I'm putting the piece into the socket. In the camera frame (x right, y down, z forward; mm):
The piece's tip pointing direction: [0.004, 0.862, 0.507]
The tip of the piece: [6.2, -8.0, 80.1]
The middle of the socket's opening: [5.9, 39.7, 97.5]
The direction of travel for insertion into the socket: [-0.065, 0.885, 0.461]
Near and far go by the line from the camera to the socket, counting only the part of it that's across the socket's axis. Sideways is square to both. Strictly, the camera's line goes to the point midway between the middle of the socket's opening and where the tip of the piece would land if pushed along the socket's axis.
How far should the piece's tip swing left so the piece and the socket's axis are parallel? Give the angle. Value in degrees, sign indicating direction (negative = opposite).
3
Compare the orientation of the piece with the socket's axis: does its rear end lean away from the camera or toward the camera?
Toward
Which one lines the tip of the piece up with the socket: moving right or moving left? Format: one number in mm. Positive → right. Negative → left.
3.8
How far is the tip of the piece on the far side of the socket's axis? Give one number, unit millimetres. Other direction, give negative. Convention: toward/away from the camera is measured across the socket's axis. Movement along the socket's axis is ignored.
6.1
